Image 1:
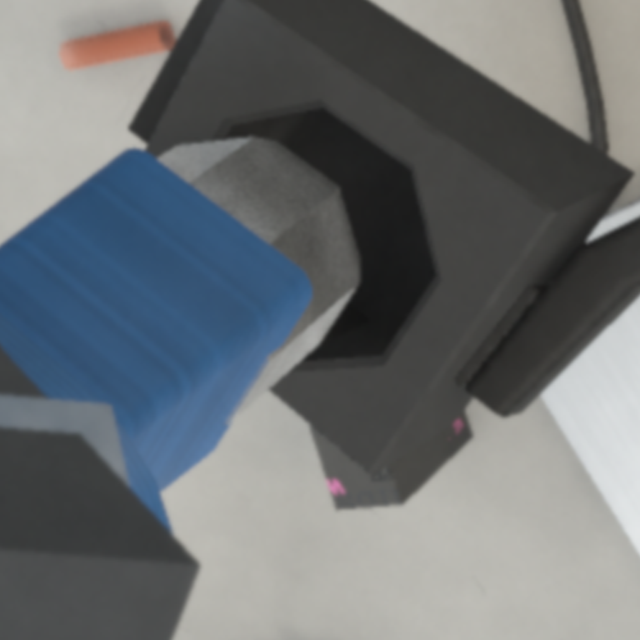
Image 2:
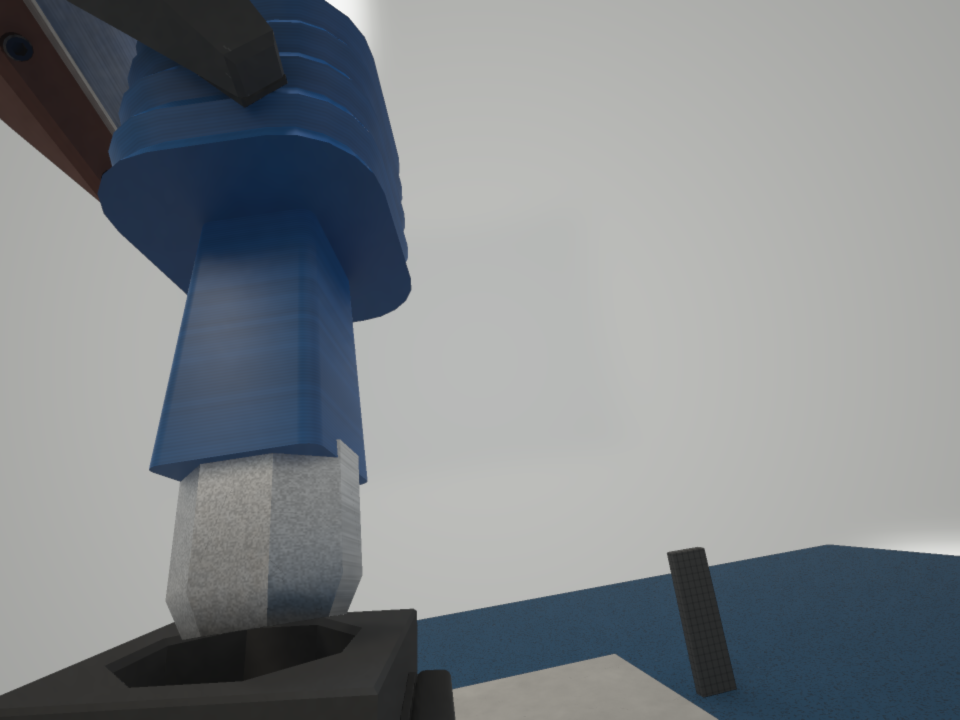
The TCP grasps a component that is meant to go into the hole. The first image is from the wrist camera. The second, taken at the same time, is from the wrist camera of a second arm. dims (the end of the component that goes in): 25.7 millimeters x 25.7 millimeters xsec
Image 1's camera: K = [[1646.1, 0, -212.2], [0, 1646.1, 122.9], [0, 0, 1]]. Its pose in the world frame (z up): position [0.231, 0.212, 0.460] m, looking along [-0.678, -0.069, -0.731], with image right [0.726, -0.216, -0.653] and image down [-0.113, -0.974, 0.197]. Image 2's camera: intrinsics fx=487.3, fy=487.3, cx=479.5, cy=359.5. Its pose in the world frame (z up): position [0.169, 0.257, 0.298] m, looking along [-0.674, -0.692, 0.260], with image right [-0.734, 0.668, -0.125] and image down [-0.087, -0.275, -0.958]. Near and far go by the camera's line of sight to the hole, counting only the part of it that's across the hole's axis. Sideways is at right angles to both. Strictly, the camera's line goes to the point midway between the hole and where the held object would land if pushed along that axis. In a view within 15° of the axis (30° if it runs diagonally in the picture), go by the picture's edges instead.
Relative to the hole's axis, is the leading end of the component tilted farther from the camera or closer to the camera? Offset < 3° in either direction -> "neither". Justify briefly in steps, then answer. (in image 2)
If it were straight, the component would be seen about 79° from end-on
It's seen about 90° from end-on
Its tail end leans 90 - 79 = 11° farther from the camera, so its leading end points closer to the camera
Final answer: Closer
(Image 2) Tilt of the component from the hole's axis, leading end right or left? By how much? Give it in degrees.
Right, 1°
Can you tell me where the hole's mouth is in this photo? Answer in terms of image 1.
(301, 239)
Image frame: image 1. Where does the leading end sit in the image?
(269, 226)
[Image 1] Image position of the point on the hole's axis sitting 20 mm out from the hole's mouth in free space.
(211, 276)
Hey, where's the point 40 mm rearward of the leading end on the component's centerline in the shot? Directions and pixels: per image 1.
(74, 377)
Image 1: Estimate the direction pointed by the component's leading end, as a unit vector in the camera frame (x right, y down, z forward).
[0.69, -0.35, 0.64]
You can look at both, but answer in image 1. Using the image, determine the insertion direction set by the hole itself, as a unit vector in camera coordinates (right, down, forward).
[0.71, -0.16, 0.69]
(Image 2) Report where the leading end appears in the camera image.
(269, 626)
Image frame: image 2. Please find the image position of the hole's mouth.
(245, 644)
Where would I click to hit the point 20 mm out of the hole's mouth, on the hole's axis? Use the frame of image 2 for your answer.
(256, 503)
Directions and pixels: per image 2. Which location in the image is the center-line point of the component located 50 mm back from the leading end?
(280, 334)
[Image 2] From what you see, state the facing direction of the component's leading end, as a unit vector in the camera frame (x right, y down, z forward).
[0.14, 0.89, -0.43]
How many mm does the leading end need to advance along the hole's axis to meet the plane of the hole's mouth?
2.4 mm
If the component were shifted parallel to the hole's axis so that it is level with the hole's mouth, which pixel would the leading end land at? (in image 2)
(267, 643)
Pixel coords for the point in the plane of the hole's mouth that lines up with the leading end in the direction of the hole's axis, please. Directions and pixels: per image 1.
(279, 222)
